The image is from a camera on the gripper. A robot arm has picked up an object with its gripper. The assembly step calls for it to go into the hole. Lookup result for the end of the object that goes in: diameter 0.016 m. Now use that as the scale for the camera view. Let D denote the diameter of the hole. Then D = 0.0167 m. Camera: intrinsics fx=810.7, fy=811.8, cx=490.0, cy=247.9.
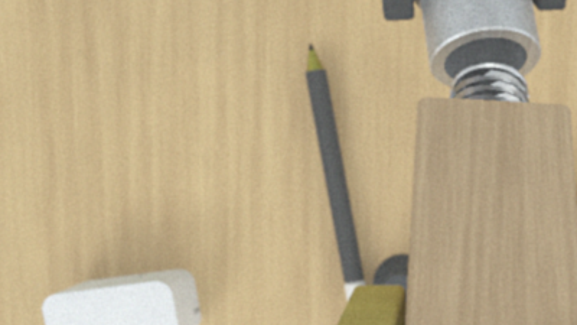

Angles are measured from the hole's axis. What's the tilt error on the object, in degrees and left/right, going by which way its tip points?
7° right
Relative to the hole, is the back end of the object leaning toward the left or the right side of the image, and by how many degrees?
Toward the left side, 7 degrees
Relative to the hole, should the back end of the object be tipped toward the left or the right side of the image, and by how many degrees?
Toward the right side, 7 degrees
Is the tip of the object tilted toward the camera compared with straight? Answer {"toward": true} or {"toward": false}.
{"toward": false}
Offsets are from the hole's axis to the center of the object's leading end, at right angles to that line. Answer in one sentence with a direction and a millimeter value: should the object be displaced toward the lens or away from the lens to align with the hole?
It should be displaced 2.6 mm toward the lens.
